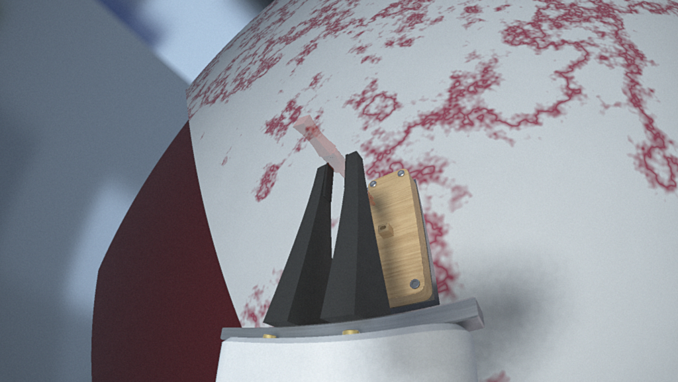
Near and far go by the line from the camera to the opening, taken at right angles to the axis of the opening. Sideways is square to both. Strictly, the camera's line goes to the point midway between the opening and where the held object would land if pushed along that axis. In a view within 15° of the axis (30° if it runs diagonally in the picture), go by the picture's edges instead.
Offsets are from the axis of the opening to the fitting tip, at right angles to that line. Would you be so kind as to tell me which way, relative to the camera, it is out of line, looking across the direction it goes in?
Away from the camera

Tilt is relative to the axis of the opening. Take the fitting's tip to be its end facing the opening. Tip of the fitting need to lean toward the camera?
No
